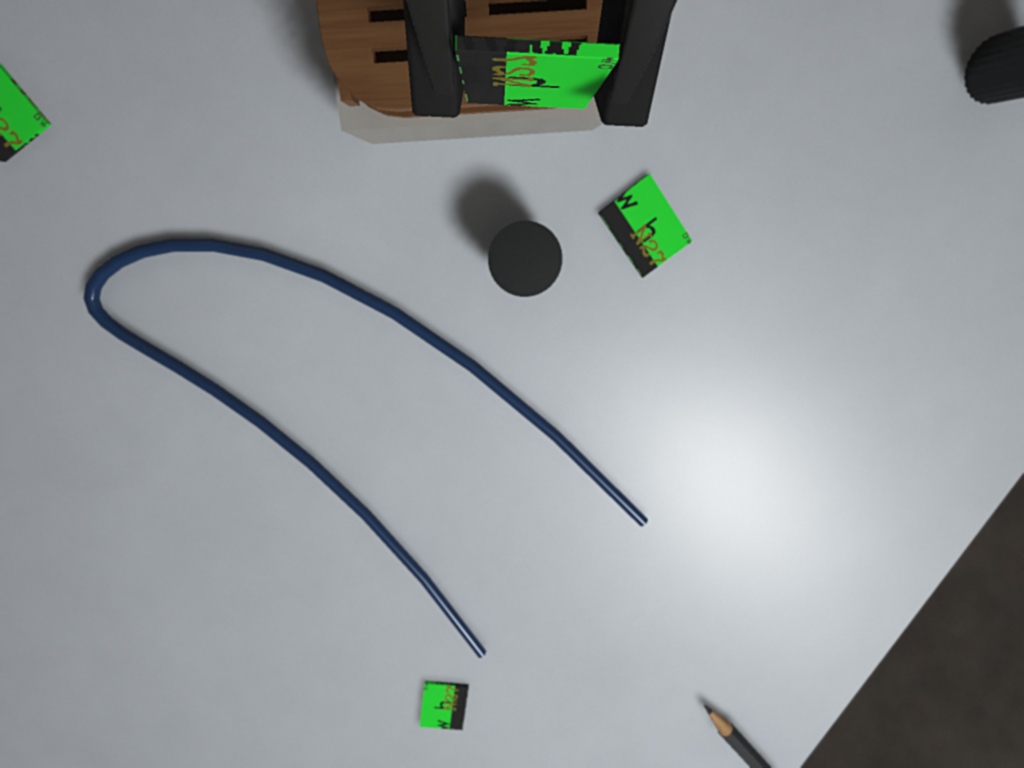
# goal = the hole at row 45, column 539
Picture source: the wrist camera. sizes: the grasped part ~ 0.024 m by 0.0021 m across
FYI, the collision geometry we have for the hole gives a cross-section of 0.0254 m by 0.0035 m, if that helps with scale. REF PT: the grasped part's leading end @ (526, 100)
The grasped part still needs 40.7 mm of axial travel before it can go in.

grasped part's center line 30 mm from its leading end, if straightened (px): (537, 66)
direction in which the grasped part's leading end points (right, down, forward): [-0.03, -0.26, 0.96]
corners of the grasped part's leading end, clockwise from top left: (467, 91), (585, 97), (584, 109), (467, 103)

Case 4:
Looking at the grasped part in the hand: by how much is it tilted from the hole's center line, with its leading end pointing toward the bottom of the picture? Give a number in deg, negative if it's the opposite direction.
4

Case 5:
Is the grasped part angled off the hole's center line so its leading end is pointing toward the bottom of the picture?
yes
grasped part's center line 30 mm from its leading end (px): (536, 51)

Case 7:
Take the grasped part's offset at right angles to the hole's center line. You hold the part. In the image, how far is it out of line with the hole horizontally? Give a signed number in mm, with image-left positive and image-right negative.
+5.5 mm

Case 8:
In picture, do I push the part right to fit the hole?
Yes

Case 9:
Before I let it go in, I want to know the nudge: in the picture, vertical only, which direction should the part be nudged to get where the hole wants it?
Up

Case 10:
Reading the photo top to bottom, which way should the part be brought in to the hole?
Toward the top

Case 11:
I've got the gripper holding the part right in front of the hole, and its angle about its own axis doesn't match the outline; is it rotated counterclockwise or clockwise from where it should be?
It's rotated 6° clockwise from where it should be.
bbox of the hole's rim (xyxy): [490, 35, 587, 56]
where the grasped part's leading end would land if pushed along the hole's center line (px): (518, 125)
